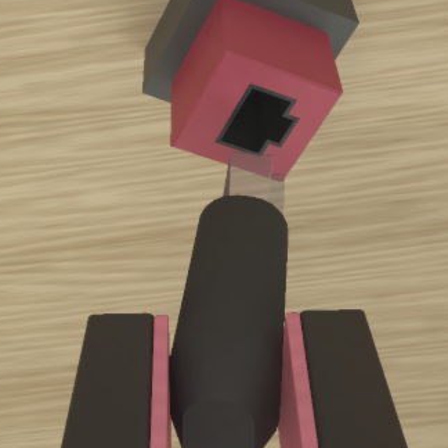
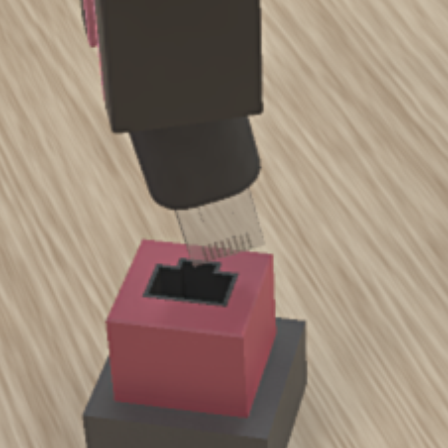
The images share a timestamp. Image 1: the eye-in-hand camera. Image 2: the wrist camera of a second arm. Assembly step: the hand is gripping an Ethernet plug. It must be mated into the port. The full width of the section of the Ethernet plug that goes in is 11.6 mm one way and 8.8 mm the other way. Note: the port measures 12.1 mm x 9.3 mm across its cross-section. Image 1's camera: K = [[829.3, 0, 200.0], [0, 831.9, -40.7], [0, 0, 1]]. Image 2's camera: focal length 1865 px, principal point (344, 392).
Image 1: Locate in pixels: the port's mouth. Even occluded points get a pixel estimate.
(255, 121)
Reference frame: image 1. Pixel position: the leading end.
(250, 183)
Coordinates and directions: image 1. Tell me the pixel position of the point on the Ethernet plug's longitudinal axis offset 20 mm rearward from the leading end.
(239, 267)
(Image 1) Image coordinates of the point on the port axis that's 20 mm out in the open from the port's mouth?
(266, 214)
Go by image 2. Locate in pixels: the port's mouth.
(190, 285)
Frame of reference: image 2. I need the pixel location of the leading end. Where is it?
(225, 242)
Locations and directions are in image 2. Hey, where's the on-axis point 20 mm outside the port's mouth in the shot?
(183, 181)
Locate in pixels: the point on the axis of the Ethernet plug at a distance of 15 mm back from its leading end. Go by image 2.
(204, 175)
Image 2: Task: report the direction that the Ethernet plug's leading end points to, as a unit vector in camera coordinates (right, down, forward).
[0.16, 0.60, 0.79]
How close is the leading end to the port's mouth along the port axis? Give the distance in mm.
8 mm
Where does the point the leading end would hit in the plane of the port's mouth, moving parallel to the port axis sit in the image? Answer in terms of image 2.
(227, 284)
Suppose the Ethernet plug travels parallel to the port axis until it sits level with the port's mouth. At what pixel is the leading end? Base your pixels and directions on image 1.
(246, 147)
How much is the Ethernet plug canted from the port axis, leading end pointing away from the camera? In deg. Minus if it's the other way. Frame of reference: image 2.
10
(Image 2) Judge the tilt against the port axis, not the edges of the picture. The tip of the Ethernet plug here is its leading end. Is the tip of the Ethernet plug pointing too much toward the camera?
No
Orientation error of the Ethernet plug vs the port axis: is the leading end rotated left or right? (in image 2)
Right
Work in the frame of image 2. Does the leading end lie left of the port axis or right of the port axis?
Right
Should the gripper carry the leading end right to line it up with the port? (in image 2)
No
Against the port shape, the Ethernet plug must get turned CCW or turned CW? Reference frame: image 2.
CW
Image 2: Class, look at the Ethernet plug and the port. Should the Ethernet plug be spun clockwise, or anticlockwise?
clockwise
